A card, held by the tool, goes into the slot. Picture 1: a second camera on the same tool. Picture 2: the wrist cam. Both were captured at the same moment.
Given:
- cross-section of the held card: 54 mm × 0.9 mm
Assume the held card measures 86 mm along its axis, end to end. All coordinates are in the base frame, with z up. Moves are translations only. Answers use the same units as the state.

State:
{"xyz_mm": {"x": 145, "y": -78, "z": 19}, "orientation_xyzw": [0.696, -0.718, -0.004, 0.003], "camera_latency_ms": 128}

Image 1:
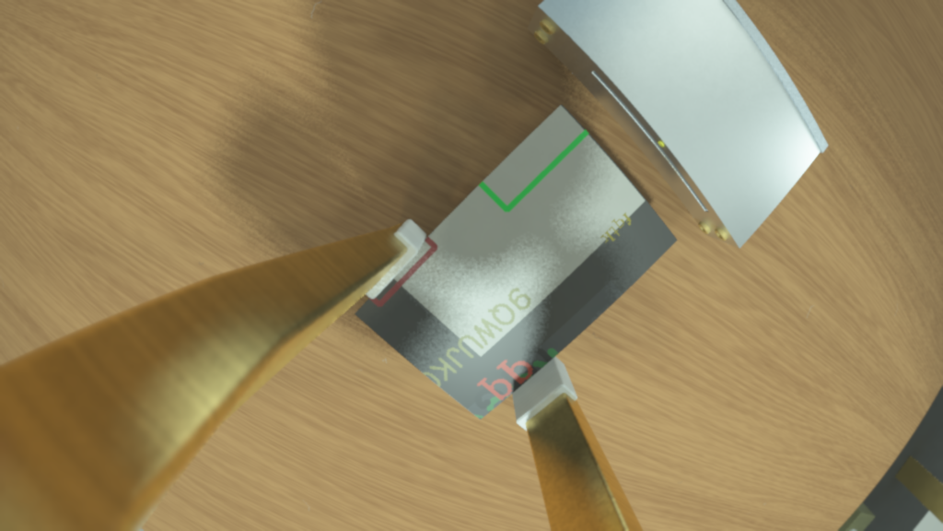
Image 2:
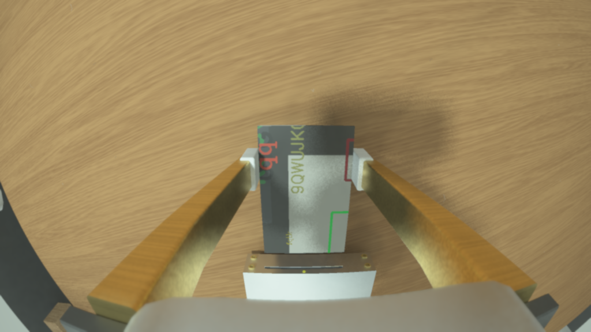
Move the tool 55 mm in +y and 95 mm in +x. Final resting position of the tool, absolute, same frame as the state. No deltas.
{"x": 240, "y": -23, "z": 19}
